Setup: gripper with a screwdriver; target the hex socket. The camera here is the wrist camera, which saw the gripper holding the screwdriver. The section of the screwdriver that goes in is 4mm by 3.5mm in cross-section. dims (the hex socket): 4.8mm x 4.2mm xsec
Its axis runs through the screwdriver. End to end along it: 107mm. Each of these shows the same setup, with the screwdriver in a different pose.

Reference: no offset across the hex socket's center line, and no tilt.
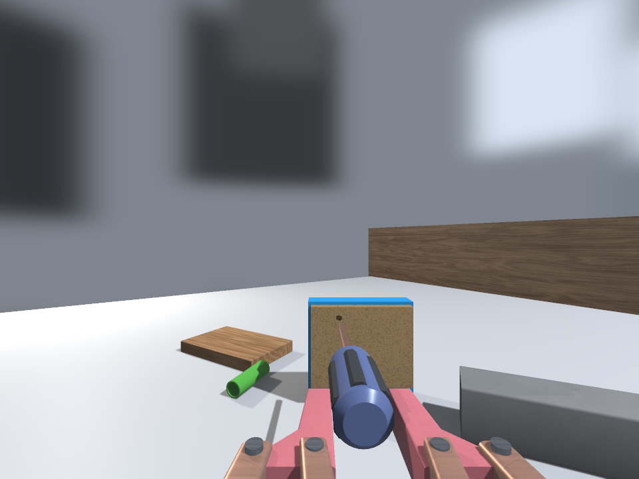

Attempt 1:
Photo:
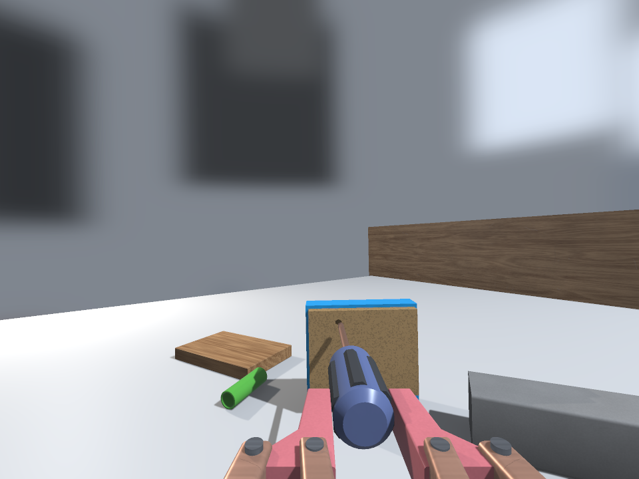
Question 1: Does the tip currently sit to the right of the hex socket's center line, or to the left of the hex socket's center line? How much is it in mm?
1.0 mm right
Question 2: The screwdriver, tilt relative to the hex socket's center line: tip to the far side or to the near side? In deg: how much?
0°
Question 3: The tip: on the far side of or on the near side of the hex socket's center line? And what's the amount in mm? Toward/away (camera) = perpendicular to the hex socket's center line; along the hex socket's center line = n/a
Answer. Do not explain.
0.7 mm to the far side
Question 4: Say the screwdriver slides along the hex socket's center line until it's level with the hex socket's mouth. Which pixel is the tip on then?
(340,323)
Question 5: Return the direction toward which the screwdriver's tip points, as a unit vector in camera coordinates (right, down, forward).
[0.00, 0.00, 1.00]

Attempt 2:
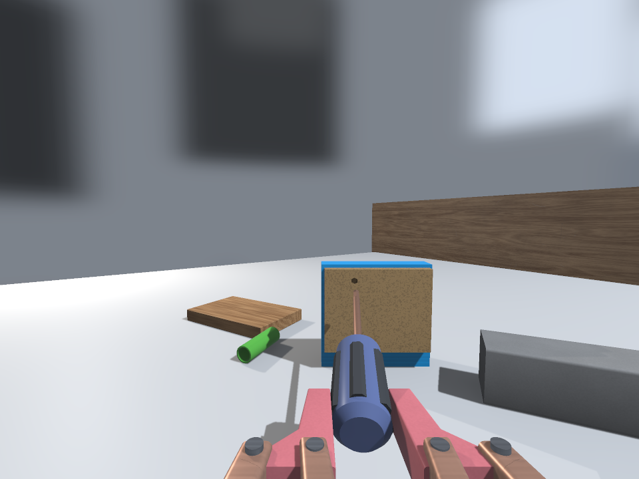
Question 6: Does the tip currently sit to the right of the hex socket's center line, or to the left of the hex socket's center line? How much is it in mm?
0.1 mm left
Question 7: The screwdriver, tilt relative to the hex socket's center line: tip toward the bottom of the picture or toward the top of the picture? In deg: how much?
11° up
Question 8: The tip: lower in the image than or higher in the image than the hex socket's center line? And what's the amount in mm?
5.1 mm lower
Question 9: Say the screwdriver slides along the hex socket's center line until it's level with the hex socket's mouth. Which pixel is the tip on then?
(354,288)
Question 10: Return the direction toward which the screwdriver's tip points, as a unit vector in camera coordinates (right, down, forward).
[0.10, -0.25, 0.96]

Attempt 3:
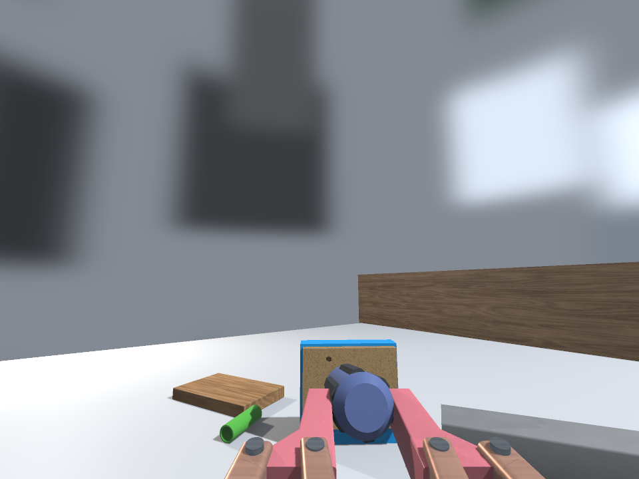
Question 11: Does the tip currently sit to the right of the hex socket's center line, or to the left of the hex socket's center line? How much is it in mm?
1.1 mm left
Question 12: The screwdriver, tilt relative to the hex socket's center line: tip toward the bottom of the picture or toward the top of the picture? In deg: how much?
11° down
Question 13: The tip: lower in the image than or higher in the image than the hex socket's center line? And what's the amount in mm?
0.4 mm lower
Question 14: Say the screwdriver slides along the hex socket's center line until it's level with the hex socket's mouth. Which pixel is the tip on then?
(327,359)
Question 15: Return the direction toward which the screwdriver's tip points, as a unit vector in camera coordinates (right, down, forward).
[-0.07, 0.34, 0.94]

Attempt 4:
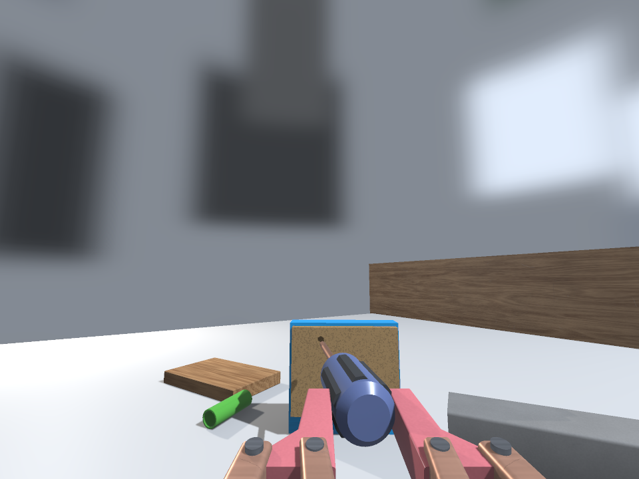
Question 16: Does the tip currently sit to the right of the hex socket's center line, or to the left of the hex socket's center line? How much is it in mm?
1.2 mm right
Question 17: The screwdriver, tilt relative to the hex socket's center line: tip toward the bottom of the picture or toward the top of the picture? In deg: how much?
0°
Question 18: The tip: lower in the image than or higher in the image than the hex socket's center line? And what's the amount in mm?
0.6 mm lower
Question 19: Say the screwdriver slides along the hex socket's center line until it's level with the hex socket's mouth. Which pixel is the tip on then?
(322,340)
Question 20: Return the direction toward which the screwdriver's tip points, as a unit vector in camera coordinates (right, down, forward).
[-0.13, 0.13, 0.98]

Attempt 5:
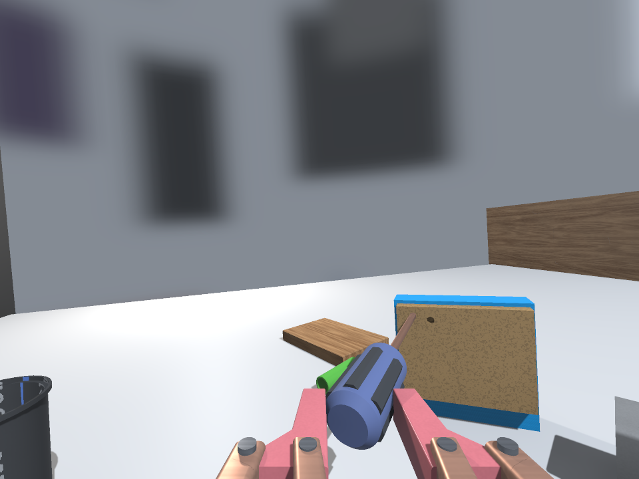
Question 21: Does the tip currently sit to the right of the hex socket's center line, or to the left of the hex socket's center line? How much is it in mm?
10.6 mm left
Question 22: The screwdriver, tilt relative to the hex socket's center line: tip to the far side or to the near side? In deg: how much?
4° to the near side
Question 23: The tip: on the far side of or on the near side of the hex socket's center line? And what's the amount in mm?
1.7 mm to the near side
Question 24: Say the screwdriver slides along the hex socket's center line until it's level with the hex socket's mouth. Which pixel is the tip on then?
(413,314)
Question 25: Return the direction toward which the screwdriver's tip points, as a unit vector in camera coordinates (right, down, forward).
[0.48, -0.11, 0.87]

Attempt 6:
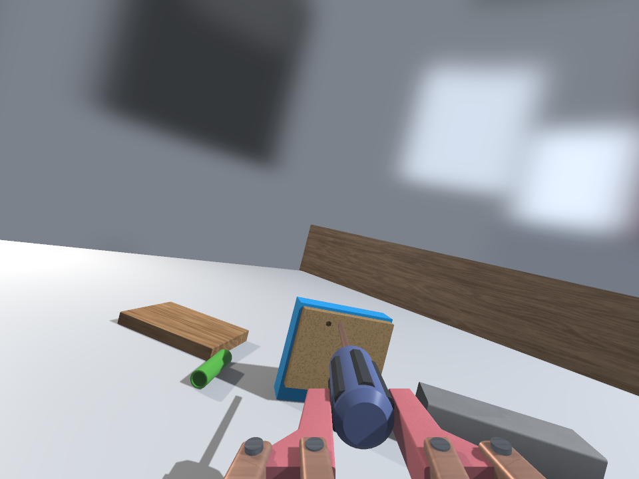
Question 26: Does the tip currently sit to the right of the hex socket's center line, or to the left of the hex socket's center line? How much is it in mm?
1.5 mm right
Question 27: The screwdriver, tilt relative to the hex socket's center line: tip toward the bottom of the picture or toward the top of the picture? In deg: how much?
4° down
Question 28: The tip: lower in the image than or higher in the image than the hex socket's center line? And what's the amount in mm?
7.5 mm higher
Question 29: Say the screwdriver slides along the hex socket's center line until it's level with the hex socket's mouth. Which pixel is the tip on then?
(330,314)
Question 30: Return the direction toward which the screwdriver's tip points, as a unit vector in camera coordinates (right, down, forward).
[0.00, 0.00, 1.00]

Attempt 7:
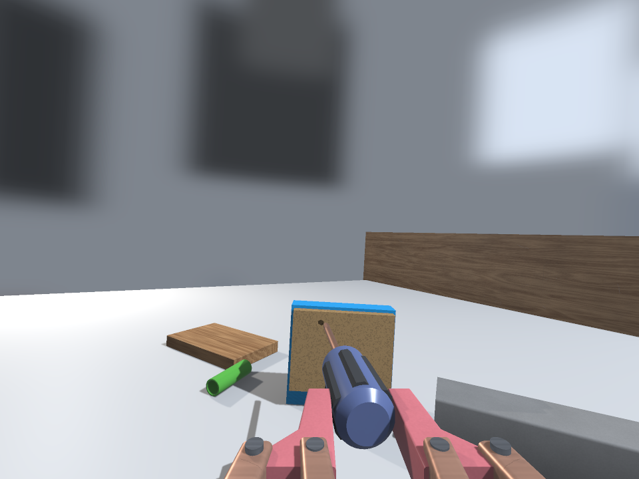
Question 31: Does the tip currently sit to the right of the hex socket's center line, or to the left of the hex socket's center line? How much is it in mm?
3.5 mm right
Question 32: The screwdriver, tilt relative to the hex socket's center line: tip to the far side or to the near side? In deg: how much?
0°
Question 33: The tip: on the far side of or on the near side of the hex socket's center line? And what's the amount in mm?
3.7 mm to the near side
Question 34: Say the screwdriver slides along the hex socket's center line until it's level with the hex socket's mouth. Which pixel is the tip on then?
(325,317)
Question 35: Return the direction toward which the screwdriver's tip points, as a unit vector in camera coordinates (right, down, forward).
[-0.10, 0.00, 0.99]
